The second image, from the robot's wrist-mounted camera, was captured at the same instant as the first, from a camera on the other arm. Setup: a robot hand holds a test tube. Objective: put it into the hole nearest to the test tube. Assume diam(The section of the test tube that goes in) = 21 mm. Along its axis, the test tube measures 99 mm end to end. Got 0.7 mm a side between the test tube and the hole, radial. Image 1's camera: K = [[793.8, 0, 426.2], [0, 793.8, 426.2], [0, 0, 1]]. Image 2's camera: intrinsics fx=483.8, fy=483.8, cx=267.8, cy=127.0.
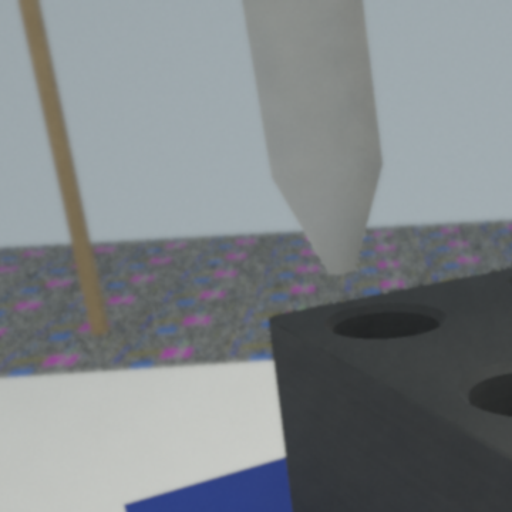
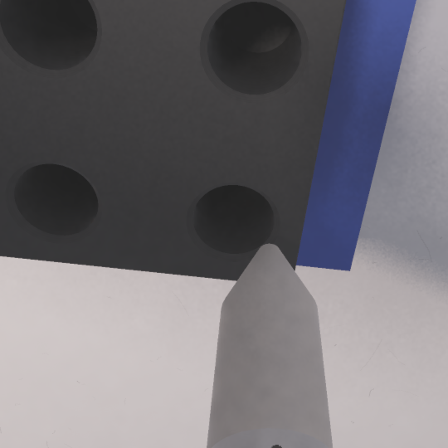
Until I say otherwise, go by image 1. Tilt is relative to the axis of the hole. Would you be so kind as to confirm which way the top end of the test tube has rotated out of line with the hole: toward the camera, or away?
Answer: Away
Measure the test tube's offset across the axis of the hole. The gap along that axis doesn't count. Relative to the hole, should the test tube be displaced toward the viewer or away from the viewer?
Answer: Away from the viewer
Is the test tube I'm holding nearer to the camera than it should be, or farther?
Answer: It's nearer than it should be.
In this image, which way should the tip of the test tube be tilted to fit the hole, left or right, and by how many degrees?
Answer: Left, 4 degrees
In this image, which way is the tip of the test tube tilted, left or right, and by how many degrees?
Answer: Right, 4 degrees
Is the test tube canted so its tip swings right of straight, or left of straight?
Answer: Right
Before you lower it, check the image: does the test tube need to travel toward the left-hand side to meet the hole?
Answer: No
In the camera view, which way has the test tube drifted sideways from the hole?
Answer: To the left
